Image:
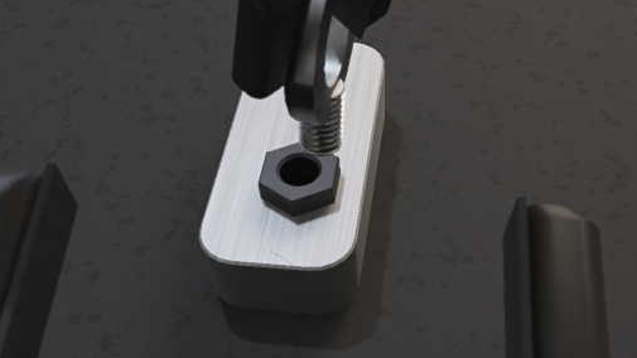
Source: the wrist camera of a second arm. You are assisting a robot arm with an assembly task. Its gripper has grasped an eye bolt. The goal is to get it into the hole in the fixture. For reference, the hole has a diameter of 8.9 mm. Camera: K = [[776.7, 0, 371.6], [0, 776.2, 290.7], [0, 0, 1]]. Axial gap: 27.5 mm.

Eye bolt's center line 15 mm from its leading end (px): (322, 70)
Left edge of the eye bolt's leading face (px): (298, 143)

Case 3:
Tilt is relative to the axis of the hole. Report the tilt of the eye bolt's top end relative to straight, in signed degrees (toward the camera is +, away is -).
-6°

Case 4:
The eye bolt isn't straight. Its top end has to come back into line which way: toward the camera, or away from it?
toward

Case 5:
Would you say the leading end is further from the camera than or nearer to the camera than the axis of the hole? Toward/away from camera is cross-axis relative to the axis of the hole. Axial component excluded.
Nearer
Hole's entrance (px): (298, 169)
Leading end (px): (320, 143)

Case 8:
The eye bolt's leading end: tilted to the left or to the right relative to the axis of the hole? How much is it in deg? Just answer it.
6° left

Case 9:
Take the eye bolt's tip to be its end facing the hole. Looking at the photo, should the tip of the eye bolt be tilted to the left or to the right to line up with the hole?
To the right.
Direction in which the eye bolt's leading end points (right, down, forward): [-0.08, 0.66, 0.75]
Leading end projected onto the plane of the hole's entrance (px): (329, 239)
